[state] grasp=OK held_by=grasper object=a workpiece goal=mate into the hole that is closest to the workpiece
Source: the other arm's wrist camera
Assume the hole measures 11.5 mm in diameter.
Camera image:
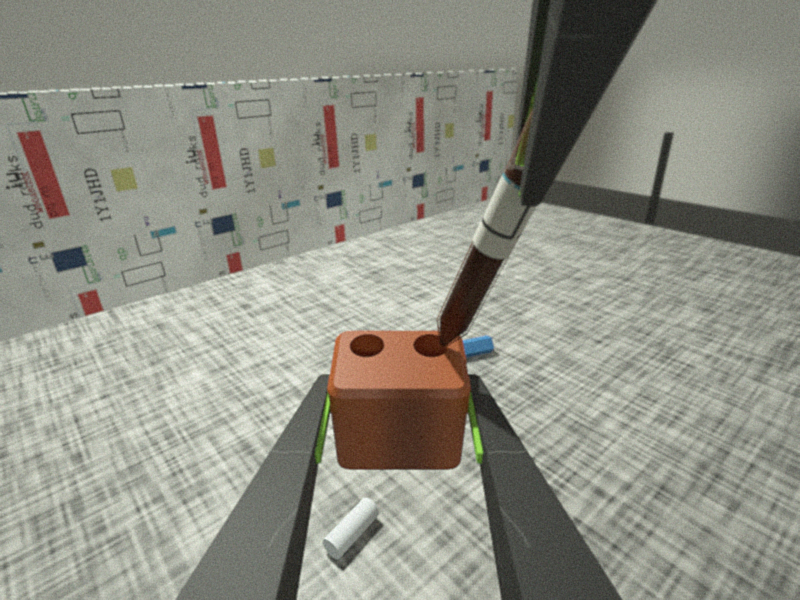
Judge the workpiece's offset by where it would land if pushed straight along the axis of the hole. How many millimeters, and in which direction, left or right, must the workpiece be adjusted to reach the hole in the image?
3.9 mm, left

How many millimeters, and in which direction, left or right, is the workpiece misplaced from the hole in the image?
3.9 mm, right

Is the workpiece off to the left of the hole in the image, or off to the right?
It's off to the right.

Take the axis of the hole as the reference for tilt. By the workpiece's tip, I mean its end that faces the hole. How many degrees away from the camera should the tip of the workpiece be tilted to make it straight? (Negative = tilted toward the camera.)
-3°

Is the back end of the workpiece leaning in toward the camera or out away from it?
toward

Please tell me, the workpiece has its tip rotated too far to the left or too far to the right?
Too far to the left.

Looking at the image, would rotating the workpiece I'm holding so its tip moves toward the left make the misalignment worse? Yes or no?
Yes

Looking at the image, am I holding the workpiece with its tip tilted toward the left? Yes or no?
Yes
